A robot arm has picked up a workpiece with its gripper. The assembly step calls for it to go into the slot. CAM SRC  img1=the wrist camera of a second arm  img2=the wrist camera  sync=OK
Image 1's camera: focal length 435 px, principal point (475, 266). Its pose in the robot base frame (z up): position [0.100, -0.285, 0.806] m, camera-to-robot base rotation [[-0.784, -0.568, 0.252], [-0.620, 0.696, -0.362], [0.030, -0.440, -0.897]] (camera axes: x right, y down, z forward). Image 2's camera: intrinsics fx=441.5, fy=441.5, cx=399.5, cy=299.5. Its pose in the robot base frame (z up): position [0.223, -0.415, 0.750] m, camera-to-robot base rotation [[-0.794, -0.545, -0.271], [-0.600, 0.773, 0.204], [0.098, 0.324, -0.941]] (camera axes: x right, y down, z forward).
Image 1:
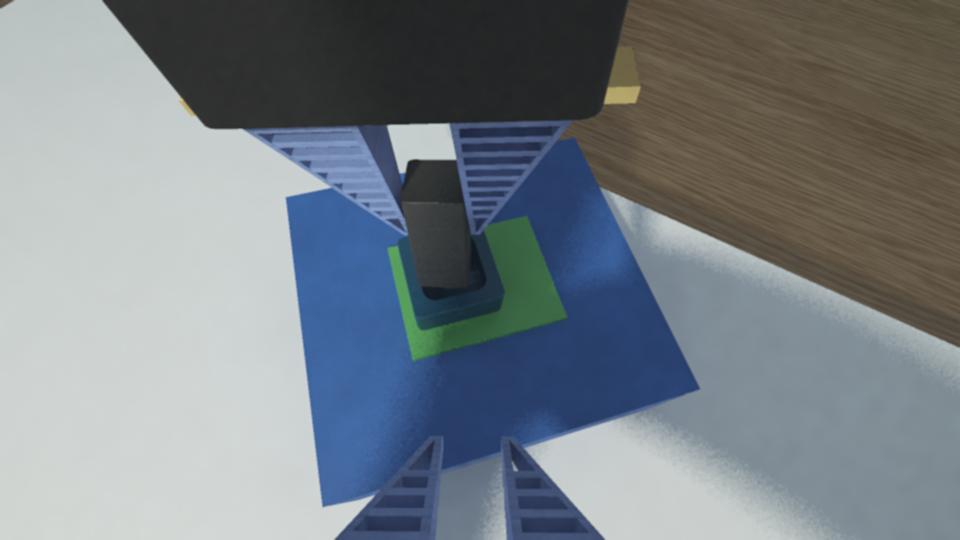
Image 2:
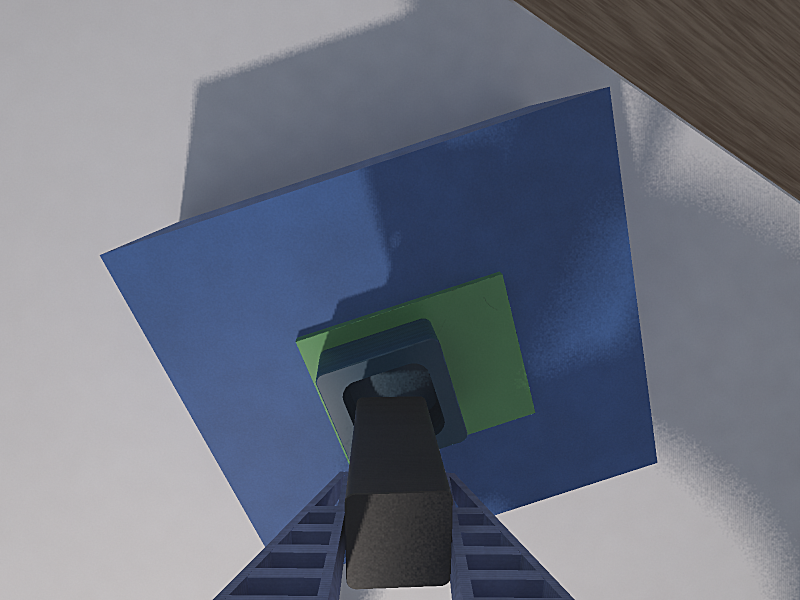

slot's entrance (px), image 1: (449, 266)
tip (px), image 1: (445, 266)
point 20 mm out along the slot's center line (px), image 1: (448, 246)
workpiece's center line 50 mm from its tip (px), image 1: (436, 187)
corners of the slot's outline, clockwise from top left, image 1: (411, 246), (471, 232), (489, 287), (425, 303)
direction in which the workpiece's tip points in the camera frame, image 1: [0.01, 0.59, 0.81]
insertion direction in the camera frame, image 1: [-0.03, 0.44, 0.90]
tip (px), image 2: (391, 429)
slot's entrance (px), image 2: (394, 410)
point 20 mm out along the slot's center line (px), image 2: (400, 446)
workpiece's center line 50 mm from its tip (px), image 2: (398, 530)
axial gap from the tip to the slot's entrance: 6.4 mm
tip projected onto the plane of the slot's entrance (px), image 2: (390, 418)
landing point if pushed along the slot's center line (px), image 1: (445, 272)
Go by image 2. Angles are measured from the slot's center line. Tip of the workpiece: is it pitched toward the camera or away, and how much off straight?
Away, 10°
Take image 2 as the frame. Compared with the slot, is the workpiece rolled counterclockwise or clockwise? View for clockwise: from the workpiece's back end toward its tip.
clockwise
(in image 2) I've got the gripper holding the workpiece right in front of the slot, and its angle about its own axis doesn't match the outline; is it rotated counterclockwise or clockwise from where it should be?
It's rotated 18° clockwise from where it should be.
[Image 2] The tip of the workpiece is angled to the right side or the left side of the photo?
It is angled to the right side.
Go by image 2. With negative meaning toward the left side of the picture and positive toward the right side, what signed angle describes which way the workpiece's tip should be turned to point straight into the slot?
-2°
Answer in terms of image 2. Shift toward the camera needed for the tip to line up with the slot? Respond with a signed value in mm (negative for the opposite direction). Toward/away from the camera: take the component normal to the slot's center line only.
3.0
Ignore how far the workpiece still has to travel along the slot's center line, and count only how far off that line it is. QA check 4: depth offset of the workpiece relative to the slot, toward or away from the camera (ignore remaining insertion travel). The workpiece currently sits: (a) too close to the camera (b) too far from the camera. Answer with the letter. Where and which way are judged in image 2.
b
